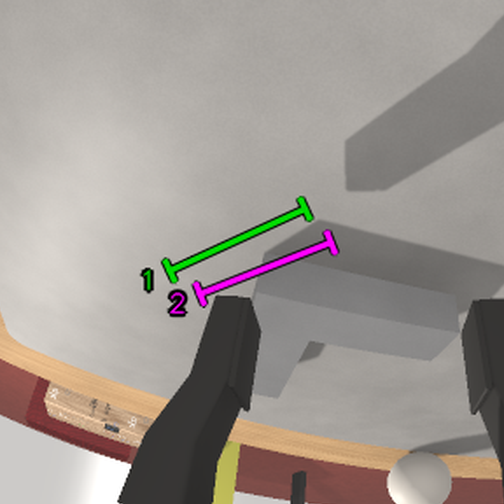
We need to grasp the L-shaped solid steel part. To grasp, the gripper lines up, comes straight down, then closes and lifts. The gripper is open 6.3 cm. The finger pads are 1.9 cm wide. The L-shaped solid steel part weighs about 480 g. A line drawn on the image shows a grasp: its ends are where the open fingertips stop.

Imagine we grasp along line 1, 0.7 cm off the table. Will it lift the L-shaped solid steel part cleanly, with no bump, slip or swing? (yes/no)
no
